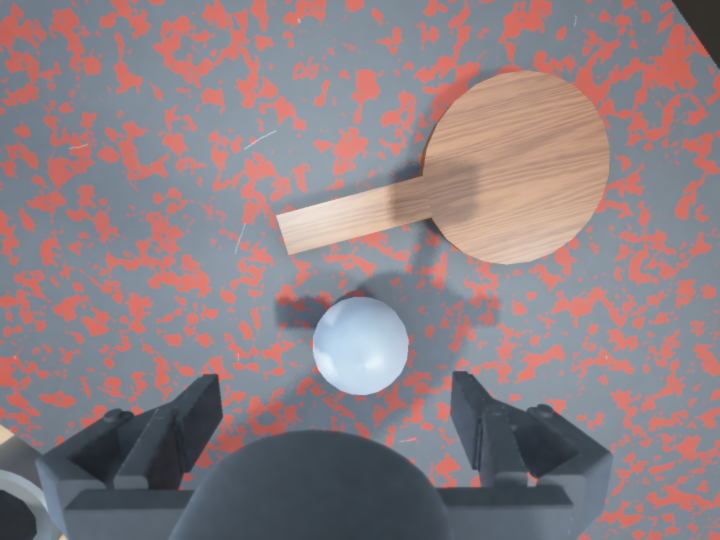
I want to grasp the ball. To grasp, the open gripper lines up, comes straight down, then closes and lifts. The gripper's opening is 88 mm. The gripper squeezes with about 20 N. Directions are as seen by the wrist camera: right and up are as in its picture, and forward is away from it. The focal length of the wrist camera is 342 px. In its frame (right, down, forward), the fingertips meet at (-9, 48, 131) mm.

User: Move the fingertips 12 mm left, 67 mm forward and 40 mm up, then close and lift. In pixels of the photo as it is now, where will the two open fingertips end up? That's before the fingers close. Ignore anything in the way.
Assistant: (247, 284) and (399, 282)

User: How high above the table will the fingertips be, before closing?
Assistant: 39 mm

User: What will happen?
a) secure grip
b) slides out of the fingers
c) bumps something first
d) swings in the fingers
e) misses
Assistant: e

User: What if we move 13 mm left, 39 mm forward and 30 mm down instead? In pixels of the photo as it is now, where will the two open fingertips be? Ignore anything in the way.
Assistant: (226, 428) and (403, 426)

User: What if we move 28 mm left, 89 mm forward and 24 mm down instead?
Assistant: (233, 383) and (370, 381)

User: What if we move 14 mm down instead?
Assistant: (221, 431) and (450, 429)

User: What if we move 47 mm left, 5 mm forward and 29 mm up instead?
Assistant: (108, 318) and (328, 315)
